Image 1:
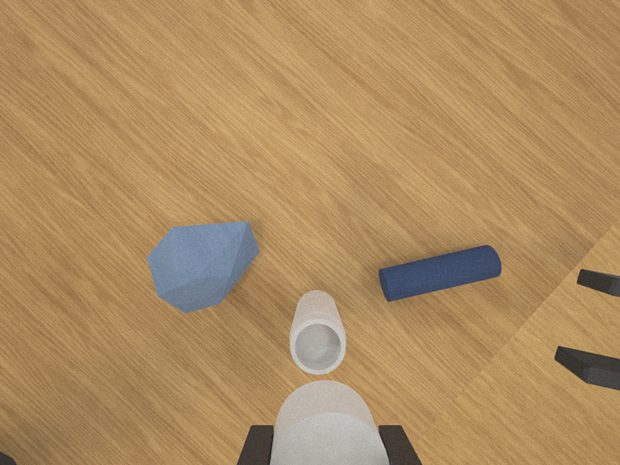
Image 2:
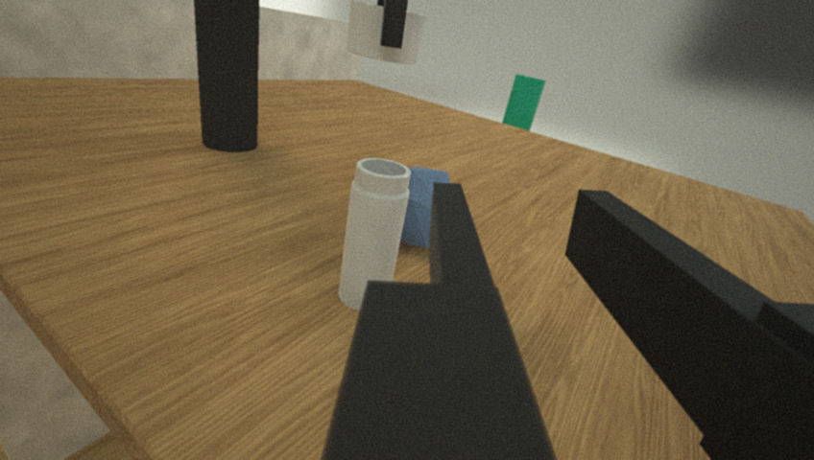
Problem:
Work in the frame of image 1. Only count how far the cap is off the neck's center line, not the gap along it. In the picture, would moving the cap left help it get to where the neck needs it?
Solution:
Yes

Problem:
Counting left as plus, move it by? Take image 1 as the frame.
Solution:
1 mm

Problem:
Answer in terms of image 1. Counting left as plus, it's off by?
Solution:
-1 mm

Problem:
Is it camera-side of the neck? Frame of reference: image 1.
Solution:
No.

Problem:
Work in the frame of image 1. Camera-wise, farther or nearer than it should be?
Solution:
Farther

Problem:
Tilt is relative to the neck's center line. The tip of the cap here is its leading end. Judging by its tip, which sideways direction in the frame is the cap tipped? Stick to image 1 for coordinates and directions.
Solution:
Left
